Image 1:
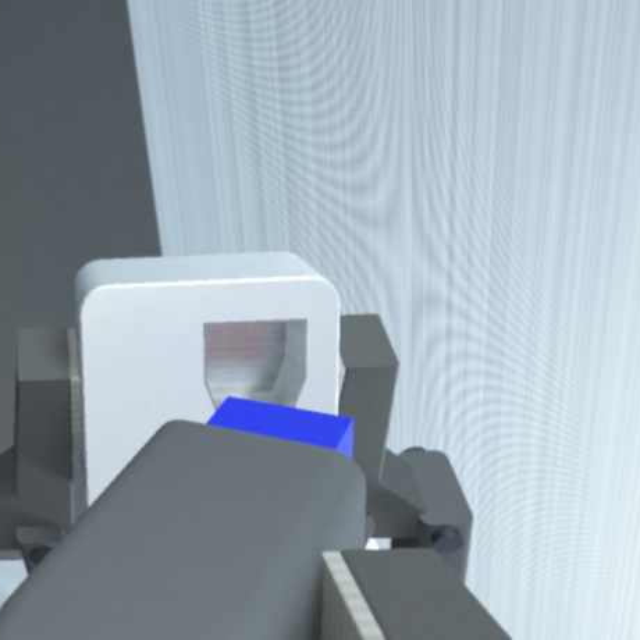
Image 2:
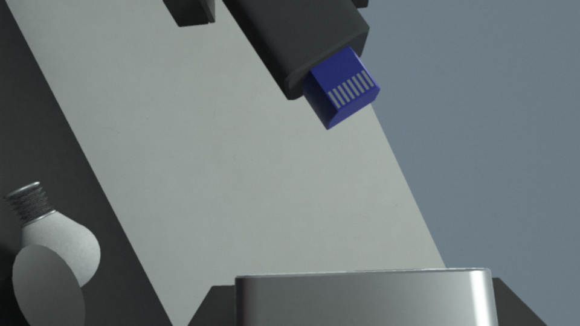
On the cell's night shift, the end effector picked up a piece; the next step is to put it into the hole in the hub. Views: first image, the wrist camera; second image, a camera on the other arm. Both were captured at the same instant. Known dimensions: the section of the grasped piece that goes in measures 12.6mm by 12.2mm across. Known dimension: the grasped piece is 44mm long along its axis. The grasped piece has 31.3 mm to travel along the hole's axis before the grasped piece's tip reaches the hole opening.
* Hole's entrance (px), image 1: (255, 370)
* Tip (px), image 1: (288, 461)
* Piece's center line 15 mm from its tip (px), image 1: (237, 544)
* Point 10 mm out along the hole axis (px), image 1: (272, 397)
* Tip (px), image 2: (354, 107)
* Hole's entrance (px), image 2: (384, 270)
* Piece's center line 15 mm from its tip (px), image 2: (312, 47)
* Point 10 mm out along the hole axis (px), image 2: (380, 214)
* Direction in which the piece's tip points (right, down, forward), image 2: [0.54, 0.83, -0.13]
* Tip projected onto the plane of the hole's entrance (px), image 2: (365, 270)
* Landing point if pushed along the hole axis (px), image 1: (229, 363)
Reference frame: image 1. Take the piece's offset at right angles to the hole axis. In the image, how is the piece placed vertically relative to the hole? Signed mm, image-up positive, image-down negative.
+0.9 mm
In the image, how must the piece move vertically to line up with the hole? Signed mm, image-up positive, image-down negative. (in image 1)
-0.9 mm
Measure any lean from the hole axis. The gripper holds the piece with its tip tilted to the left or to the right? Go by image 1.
The tip is tilted to the right.
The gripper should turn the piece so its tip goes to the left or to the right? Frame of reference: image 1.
So the tip goes to the left.
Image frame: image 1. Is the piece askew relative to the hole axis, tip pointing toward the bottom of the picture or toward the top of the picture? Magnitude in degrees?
Up, 8.4°
